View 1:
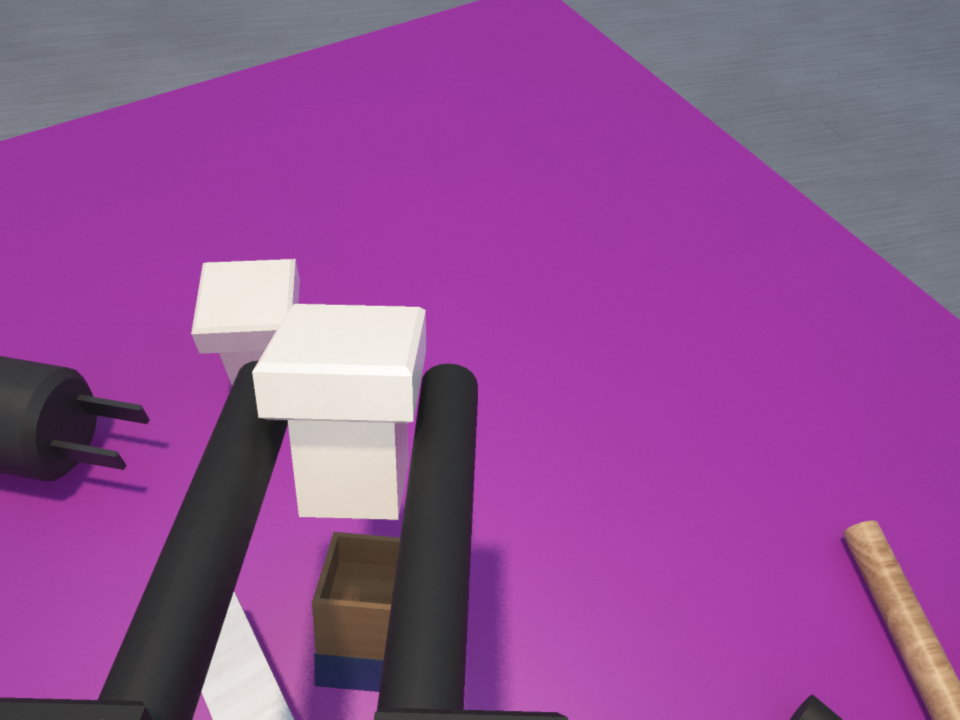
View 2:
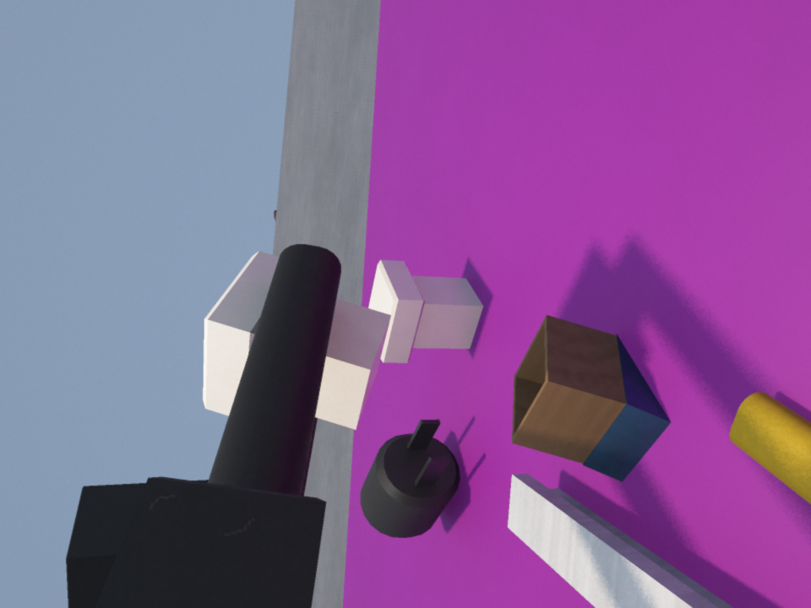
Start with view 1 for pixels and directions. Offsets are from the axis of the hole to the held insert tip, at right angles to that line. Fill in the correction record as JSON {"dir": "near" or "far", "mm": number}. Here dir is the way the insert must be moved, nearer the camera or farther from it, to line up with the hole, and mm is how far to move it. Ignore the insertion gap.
{"dir": "far", "mm": 10.3}
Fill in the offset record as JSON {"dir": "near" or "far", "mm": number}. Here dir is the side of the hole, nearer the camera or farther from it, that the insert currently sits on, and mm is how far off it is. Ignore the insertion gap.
{"dir": "near", "mm": 10.3}
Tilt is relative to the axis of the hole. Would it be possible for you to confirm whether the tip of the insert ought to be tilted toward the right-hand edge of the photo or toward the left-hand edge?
It ought to be tilted toward the left-hand edge.
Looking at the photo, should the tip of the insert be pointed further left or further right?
It should be pointed further left.
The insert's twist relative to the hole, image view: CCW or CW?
CCW
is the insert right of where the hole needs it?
no
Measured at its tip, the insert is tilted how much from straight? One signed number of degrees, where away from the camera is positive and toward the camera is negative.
-4°
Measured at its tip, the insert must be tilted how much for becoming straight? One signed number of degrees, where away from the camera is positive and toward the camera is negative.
+4°
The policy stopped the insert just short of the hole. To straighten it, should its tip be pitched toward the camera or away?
Its tip should be pitched away from the camera.
